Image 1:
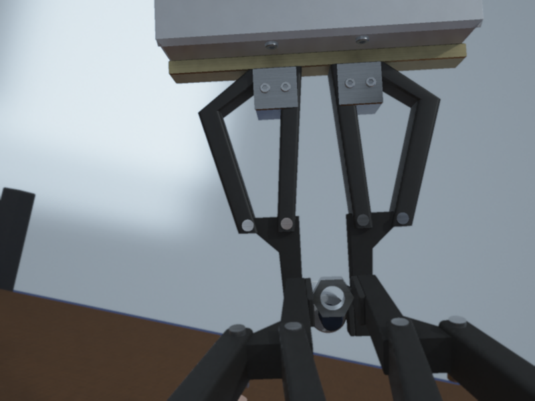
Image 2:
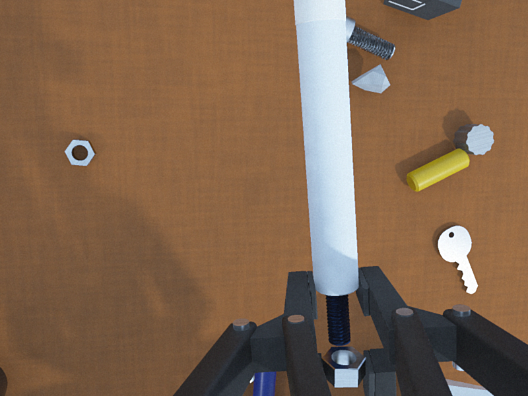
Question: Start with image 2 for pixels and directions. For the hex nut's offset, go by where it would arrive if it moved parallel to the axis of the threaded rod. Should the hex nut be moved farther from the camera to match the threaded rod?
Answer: Yes
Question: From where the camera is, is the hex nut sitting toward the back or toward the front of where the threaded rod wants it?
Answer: front
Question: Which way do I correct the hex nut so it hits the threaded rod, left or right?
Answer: left
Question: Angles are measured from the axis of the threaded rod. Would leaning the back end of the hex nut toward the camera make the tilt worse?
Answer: No
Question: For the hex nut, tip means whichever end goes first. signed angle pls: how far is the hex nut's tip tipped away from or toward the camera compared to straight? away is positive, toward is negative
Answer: -6°
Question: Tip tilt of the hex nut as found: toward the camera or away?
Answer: As found, the tip is tilted 6° toward the camera.
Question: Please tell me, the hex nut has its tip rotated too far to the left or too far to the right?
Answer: Too far to the right.
